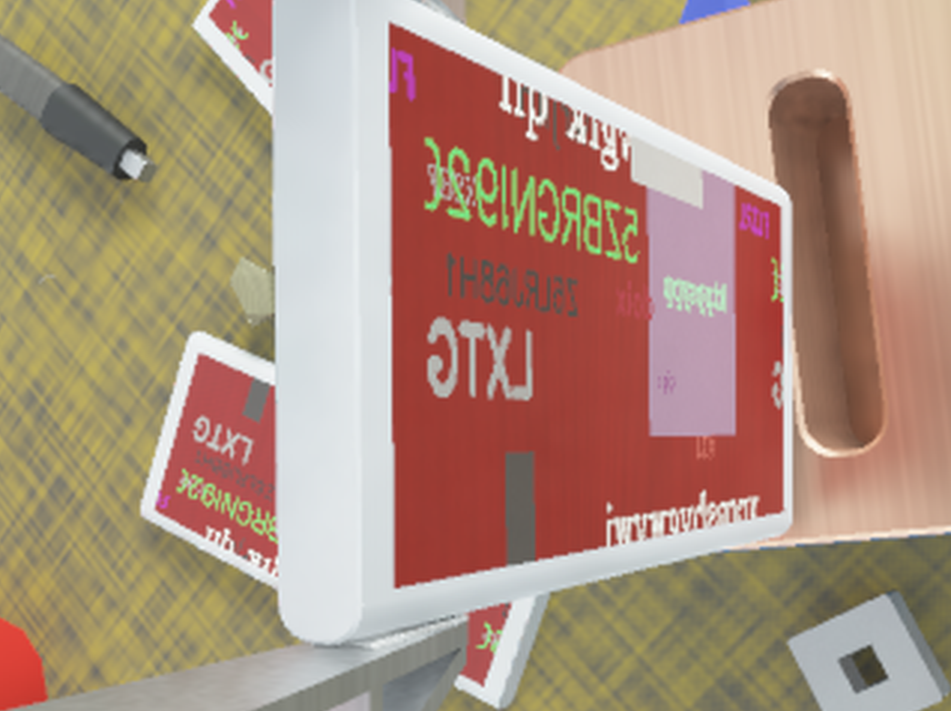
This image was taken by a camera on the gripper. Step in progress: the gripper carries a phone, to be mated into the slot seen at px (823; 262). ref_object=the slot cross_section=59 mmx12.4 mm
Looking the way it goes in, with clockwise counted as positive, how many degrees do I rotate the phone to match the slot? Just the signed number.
-6

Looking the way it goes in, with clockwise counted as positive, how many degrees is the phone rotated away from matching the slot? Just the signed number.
+6

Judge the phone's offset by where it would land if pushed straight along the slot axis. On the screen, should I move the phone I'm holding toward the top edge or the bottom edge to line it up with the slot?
top

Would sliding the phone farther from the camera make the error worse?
Yes
